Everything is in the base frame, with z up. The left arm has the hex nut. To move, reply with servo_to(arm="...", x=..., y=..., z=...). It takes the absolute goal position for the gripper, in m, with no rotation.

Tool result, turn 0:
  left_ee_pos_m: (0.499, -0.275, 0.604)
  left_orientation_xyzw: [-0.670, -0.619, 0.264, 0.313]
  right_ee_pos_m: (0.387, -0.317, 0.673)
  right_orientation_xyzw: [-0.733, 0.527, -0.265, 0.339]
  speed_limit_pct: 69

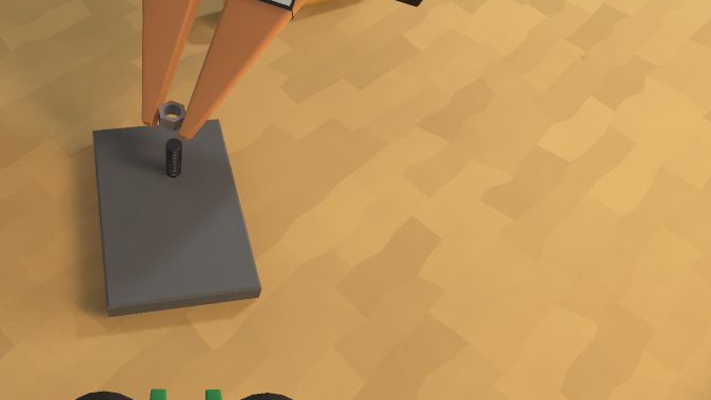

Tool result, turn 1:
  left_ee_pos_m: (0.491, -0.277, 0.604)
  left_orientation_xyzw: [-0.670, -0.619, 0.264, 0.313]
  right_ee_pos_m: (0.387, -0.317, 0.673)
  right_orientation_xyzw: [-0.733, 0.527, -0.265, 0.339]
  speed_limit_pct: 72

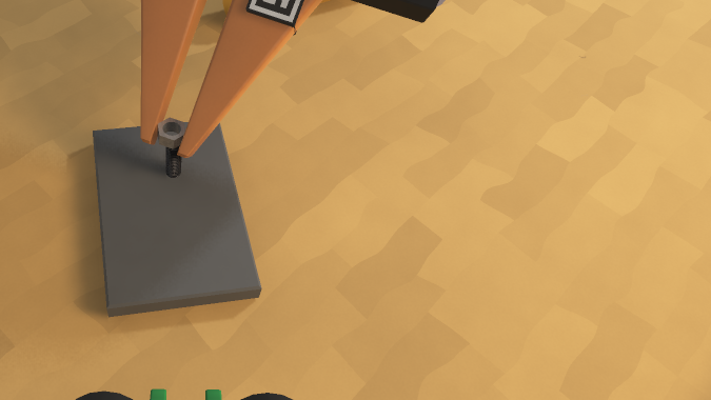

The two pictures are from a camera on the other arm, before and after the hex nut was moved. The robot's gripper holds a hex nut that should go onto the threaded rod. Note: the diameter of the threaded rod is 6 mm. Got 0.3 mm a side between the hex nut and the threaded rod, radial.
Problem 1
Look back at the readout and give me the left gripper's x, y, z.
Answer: (0.491, -0.277, 0.604)
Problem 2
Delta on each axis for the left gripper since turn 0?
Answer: (-0.008, -0.002, 0.000)
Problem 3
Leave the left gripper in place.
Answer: servo_to(arm="left", x=0.491, y=-0.277, z=0.604)
